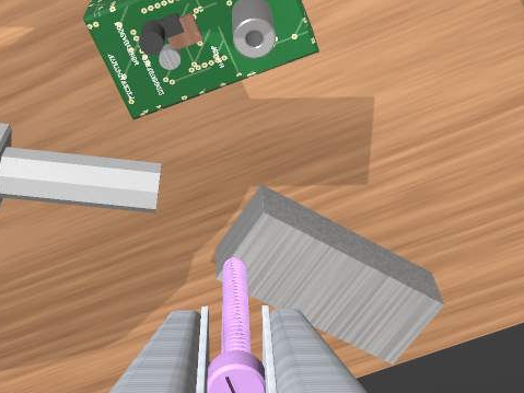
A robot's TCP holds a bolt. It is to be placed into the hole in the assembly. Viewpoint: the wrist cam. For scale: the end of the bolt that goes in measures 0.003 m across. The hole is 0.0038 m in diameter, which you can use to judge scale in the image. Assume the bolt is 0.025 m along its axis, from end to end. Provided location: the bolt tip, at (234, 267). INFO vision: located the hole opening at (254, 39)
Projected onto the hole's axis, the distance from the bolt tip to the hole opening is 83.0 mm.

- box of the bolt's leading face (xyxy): [223, 257, 246, 278]
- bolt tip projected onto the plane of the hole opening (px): (226, 31)

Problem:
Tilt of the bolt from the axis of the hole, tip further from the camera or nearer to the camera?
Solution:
further

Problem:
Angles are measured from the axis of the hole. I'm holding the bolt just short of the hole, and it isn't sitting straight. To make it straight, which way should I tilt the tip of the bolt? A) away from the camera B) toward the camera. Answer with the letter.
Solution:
B
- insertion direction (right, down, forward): [-0.02, -0.39, 0.92]
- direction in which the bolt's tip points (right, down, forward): [0.00, -0.22, 0.98]

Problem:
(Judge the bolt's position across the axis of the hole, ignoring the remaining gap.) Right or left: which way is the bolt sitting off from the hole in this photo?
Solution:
left

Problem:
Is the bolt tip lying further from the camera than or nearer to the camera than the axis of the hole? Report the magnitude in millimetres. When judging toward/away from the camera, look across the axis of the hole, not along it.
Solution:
nearer, 2.3 mm

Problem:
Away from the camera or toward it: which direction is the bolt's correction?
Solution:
Away from the camera.
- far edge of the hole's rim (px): (255, 47)
